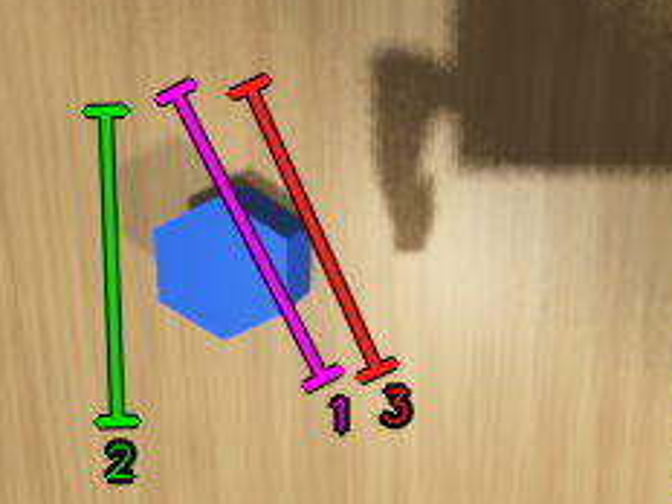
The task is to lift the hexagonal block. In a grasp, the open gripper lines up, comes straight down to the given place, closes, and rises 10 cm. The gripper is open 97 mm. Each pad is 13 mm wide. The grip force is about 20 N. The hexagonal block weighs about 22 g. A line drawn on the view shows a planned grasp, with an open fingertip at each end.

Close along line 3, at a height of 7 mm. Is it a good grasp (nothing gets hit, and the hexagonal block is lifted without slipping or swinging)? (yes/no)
no
